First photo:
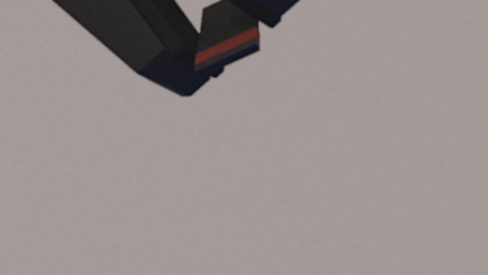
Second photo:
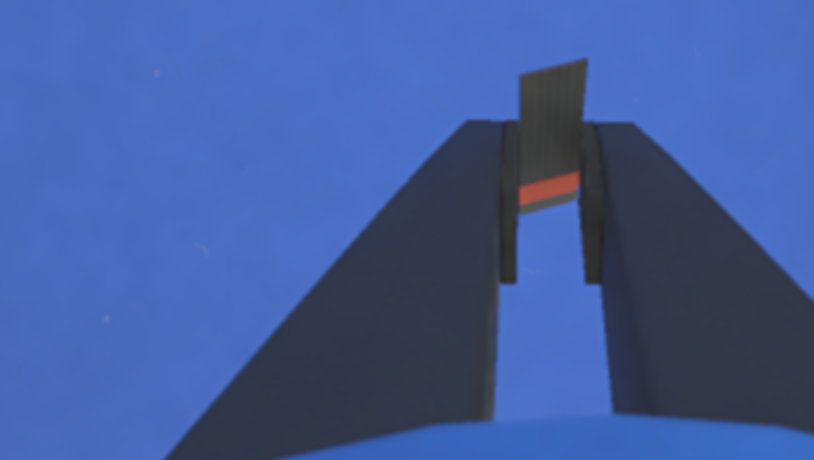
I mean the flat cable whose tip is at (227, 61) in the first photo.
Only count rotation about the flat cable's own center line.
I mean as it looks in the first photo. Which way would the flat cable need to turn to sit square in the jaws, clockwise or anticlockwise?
anticlockwise

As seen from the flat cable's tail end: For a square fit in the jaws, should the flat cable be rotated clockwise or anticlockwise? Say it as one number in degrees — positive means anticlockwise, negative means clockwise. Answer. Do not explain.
-17
